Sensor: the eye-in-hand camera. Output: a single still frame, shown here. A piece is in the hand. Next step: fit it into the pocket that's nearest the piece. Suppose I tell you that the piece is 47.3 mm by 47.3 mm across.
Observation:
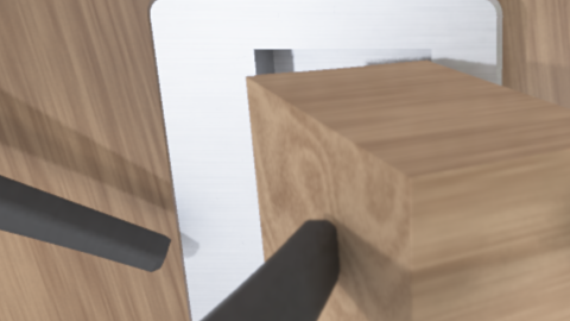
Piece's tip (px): (346, 160)
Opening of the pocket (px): (347, 137)
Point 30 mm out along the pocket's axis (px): (326, 160)
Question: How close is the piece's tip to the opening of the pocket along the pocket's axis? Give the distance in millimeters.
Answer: Can't tell exactly when looking along the axis: about 4 to 26 mm. A look from the side would help.
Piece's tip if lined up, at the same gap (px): (332, 153)
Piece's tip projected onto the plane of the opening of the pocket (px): (359, 143)
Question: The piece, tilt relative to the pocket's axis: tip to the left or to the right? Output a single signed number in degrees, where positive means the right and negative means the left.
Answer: -33
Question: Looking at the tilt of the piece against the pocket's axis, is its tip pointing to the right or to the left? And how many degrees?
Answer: 33° left
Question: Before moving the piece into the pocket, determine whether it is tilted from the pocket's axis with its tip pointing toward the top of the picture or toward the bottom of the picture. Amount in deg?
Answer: 5° up
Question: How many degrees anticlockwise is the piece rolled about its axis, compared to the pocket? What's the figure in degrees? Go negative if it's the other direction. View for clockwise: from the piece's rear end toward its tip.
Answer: 0
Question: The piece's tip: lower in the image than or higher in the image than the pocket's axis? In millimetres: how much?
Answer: 2 mm lower
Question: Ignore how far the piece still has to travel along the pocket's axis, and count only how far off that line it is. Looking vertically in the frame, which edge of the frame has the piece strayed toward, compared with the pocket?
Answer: The bottom edge
